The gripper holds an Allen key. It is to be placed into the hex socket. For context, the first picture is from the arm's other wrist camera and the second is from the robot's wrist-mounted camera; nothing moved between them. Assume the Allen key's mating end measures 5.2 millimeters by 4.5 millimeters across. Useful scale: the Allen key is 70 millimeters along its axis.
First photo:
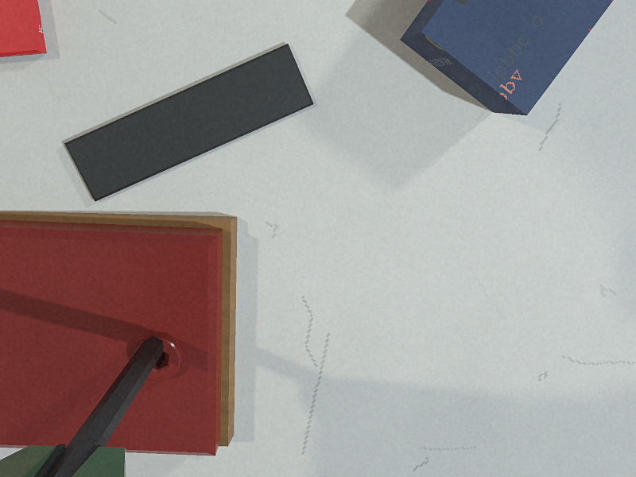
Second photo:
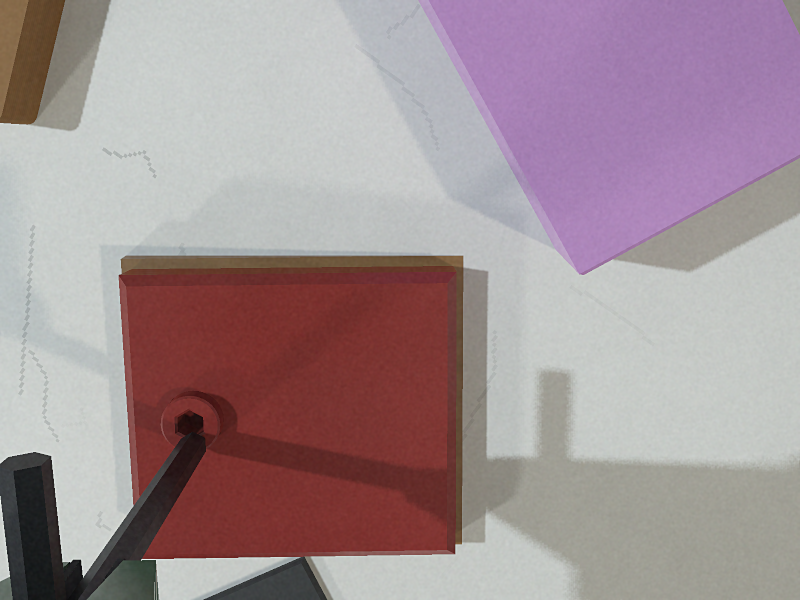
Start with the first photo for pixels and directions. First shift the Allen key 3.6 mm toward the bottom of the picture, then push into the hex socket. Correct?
Yes. It's already straight, so go ahead.
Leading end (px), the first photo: (153, 345)
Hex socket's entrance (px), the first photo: (156, 360)
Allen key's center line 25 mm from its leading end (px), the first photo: (124, 389)
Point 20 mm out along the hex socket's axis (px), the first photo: (133, 397)
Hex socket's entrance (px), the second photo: (190, 425)
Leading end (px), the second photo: (194, 444)
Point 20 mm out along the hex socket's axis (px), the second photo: (162, 464)
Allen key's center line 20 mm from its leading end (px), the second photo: (165, 488)
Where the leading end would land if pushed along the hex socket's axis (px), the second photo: (194, 443)
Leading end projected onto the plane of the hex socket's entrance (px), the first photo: (154, 345)
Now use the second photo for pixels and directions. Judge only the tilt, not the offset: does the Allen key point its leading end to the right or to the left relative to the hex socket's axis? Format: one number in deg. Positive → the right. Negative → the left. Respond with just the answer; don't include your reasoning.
1
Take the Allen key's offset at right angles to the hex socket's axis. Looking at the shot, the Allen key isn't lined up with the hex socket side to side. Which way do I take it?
Left
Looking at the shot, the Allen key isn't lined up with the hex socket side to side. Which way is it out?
Right
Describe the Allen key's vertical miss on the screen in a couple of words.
Too far down
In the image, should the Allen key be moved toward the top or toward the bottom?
Top
